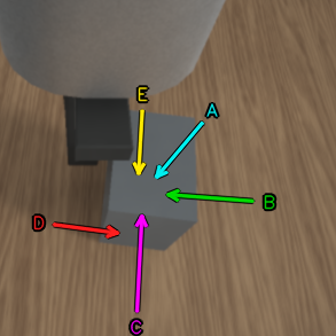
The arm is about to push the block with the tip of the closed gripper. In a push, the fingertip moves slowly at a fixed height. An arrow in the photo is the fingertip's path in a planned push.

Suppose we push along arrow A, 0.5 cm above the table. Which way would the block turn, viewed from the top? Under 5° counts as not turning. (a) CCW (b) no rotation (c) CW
b
